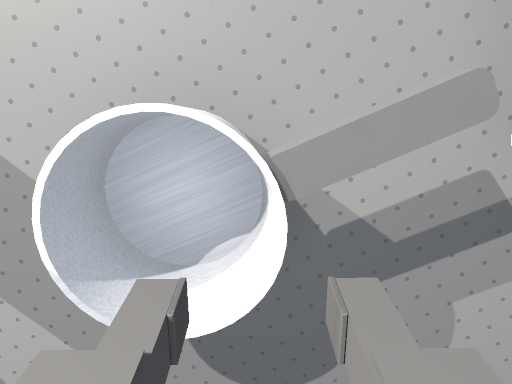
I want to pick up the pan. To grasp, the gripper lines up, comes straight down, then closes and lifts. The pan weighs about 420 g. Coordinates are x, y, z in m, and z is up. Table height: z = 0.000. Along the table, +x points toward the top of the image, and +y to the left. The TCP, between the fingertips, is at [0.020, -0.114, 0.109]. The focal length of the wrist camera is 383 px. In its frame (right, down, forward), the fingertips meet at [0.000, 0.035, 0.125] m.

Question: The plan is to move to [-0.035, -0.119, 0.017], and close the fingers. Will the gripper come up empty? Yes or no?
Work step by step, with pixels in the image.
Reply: Open fingertips: [227, 293] and [302, 292]
Their height above the table: 0.017 m
Way in: a finger hits the pan at [218, 327].
Answer: Yes

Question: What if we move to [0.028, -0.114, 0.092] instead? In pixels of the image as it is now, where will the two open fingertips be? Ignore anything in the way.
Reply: [195, 253] and [319, 253]
